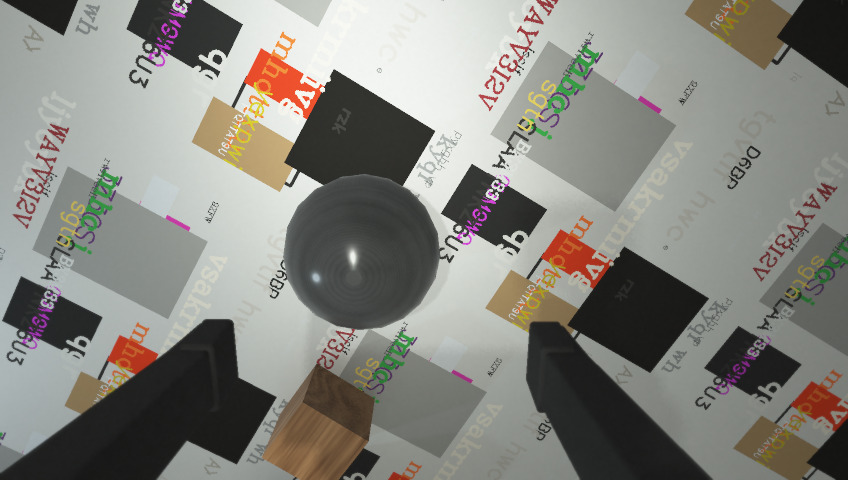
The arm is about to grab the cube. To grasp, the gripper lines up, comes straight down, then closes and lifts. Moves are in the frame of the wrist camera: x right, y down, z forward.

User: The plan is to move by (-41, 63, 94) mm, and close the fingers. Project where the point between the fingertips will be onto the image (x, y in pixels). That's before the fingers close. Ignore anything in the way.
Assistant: (310, 445)

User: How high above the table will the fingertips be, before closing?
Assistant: 30 mm

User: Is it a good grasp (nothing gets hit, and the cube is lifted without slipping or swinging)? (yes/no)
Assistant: yes

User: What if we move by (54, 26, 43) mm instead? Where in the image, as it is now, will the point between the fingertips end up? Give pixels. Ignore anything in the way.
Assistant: (535, 397)

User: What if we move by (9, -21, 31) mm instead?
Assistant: (414, 274)

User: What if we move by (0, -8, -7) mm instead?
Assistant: (380, 327)

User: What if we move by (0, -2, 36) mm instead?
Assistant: (390, 324)
